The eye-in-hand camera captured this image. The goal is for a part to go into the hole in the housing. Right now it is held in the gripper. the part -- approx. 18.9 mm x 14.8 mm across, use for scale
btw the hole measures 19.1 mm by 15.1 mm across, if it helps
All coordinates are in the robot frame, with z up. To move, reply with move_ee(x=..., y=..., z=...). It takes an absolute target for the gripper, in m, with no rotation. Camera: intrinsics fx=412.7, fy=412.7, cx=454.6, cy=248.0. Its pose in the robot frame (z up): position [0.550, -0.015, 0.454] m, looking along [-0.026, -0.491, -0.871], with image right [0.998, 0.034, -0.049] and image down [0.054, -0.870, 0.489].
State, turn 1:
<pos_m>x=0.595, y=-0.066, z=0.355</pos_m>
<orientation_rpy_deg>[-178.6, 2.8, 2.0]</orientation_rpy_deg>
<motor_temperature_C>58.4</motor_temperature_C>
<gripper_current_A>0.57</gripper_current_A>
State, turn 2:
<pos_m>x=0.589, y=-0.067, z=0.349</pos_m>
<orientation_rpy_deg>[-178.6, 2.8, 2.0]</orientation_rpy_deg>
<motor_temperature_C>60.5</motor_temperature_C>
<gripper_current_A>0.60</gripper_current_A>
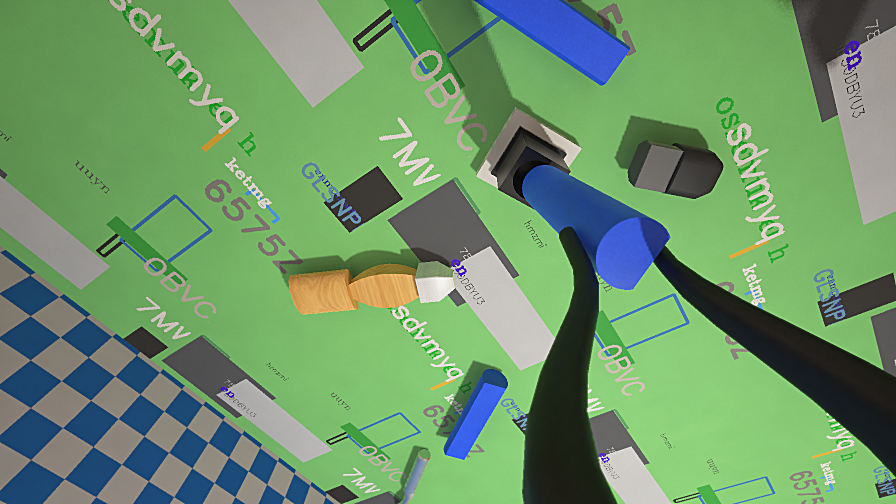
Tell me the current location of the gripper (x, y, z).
x=0.589, y=-0.067, z=0.349

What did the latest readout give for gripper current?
0.60 A

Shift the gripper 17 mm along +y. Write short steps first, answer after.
Now at x=0.589, y=-0.067, z=0.349
Move by x=0.000, y=0.017, z=0.000
x: 0.589 + 0.000 = 0.589
y: -0.067 + 0.017 = -0.050
z: 0.349 + 0.000 = 0.349
So: move_ee(x=0.589, y=-0.050, z=0.349)

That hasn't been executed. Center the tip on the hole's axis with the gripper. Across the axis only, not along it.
move_ee(x=0.586, y=-0.068, z=0.349)
